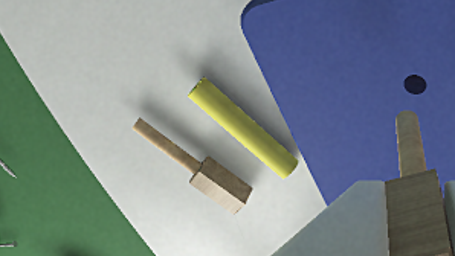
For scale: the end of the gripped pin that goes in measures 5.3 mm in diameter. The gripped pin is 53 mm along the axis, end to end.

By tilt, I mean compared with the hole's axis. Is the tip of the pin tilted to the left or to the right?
The tip is tilted to the left.

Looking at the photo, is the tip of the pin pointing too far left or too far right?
It's pointing too far left.

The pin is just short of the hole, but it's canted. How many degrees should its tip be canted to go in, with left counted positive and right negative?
-9°

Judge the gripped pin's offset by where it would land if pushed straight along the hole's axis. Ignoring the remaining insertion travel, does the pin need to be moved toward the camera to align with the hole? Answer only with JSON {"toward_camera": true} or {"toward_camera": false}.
{"toward_camera": true}

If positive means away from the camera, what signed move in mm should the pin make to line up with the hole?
-3.0 mm

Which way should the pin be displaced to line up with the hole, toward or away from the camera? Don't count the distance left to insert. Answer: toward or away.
toward

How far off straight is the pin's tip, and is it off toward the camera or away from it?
11°, away from the camera

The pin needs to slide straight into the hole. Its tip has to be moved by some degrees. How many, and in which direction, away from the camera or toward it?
11 degrees, toward the camera.

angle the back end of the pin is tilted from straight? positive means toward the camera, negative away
+11°
